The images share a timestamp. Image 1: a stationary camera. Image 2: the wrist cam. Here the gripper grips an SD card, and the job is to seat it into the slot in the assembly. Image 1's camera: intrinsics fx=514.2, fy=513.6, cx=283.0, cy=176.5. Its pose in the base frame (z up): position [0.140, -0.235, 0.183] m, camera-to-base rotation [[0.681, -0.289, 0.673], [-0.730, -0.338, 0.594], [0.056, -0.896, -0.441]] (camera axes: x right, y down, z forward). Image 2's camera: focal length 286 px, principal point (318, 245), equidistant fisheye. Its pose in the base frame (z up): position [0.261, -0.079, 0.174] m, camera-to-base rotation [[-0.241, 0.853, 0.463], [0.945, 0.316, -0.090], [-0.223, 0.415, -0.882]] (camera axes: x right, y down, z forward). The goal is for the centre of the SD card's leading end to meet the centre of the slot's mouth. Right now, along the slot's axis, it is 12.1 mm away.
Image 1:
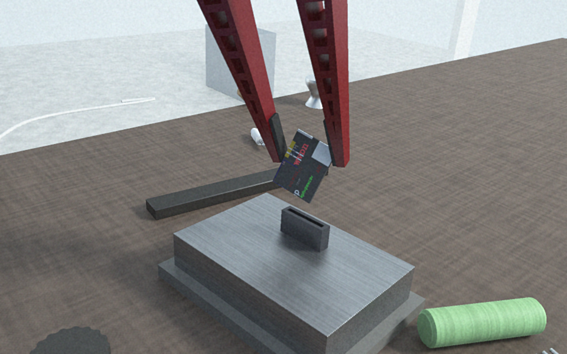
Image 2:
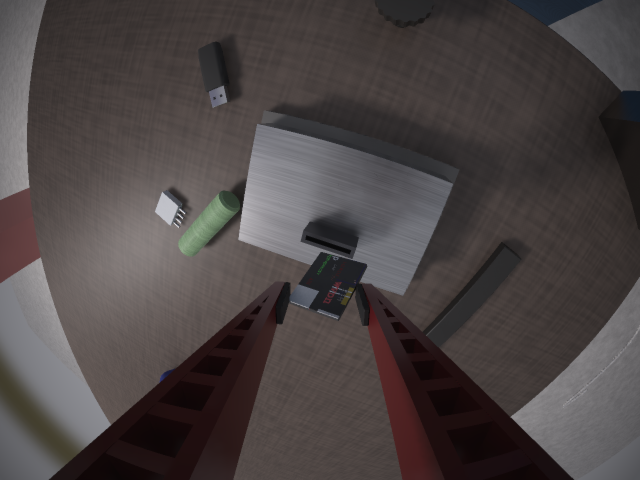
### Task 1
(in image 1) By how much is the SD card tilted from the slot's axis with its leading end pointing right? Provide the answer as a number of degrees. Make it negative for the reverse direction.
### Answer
-22
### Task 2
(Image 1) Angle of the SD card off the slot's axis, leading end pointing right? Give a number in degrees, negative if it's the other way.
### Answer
-22
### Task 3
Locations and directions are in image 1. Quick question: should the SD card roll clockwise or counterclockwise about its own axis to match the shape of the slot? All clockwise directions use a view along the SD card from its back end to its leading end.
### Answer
clockwise
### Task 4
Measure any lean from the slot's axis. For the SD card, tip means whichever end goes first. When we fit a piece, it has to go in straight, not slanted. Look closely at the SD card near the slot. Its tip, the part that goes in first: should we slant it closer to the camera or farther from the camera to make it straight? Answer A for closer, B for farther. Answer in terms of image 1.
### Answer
B
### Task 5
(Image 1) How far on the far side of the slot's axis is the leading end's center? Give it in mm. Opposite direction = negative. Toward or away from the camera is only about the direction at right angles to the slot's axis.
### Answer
5.0
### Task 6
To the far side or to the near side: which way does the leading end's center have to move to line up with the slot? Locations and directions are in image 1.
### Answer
near side
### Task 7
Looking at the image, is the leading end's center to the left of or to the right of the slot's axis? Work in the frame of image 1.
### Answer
left
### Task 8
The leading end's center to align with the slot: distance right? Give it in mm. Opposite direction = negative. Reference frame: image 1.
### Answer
8.7
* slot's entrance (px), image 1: (305, 217)
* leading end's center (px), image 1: (291, 192)
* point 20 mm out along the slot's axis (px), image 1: (308, 184)
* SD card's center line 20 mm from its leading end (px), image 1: (307, 159)
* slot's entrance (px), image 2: (328, 244)
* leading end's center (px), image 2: (343, 259)
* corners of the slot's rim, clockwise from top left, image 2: (306, 235), (351, 250), (349, 254), (305, 239)
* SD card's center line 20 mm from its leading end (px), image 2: (324, 289)
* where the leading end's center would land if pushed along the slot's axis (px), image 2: (347, 248)
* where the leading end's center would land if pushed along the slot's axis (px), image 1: (289, 211)
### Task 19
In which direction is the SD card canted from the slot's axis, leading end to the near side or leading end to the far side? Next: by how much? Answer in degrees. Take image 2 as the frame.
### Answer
near side, 22°
